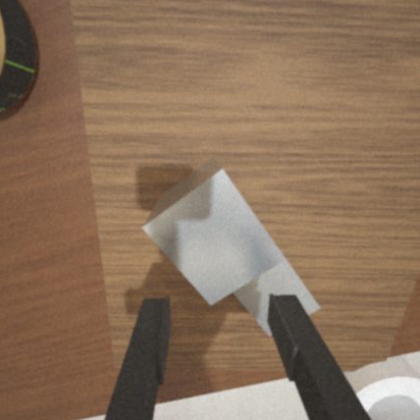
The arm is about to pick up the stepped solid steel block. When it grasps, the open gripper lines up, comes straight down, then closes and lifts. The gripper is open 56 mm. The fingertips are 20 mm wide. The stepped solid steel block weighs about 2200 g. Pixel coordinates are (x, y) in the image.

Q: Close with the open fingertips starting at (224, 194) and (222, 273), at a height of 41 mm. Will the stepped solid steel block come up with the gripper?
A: No
